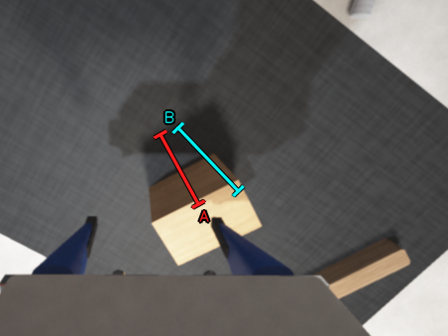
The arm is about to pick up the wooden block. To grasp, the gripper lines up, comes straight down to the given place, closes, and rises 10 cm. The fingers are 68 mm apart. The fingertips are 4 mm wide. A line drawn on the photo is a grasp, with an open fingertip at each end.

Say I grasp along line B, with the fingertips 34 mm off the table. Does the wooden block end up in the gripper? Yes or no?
No
